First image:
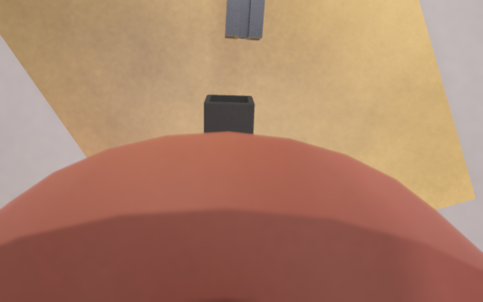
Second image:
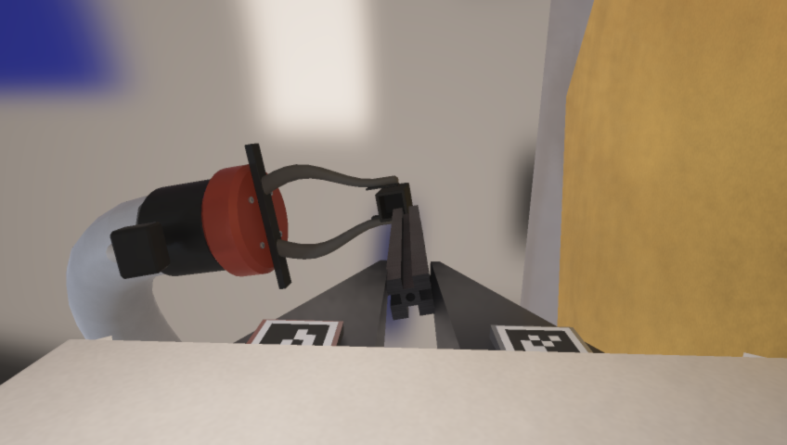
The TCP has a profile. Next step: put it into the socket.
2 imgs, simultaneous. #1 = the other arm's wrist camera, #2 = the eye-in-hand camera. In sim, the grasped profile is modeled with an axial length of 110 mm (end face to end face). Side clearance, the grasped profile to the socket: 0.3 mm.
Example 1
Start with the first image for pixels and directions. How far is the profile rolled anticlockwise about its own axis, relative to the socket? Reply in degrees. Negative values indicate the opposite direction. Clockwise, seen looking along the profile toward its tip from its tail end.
1

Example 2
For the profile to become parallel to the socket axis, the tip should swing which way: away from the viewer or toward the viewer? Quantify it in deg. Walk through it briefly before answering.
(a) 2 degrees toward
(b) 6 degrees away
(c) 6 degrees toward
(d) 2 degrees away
If it were straight, the profile would be seen about 89° from end-on
It's seen about 95° from end-on
Its tail end leans 95 - 89 = 6° away from the viewer, so its tip points toward the viewer
=> b

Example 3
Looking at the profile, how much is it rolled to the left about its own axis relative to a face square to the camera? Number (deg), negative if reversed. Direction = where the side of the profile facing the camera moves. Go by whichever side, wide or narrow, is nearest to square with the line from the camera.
-3

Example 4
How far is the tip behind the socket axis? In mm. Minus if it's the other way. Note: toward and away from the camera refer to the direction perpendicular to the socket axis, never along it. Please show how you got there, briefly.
The first image: tip at (242, 38), socket at (229, 98)
The second image: tip at (407, 219), socket at (391, 206)
Let g be the gap along the axis, d the offset away from the first image's camera, and s the offset to the right in the first image
s ≈ 4.8 mm
In the first image it looks 25.5 mm out along the axis: 0.99 g + 0.17 d = 25.5
In the second image it looks 12.2 mm across the axis (right is positive): 0.74 d + 0.67 s = 12.2
Solving: g = 23.7 mm, d = 12.1 mm
=> 12.1

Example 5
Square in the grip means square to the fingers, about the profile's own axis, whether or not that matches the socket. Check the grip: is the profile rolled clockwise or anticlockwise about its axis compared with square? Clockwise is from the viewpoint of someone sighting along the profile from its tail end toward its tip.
Anticlockwise

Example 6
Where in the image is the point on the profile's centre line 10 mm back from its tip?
(244, 13)

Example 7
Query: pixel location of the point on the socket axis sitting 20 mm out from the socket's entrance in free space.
(230, 48)

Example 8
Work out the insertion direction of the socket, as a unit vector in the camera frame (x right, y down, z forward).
[-0.03, 0.95, 0.31]

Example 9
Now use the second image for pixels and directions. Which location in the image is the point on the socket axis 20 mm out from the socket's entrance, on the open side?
(387, 212)

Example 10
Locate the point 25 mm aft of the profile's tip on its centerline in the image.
(408, 230)

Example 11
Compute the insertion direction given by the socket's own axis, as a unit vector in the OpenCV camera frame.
[0.13, -0.23, 0.96]

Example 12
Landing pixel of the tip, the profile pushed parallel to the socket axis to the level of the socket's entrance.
(411, 211)

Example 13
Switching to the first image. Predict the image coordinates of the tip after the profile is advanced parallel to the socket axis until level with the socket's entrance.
(240, 94)

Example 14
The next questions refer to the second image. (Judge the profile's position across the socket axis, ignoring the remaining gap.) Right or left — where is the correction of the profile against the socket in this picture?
Left

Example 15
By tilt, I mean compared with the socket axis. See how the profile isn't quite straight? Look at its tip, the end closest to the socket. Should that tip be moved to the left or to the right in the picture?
Right

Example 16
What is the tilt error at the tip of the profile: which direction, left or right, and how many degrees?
Left, 6°

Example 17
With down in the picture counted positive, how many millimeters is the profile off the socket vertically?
2.9 mm
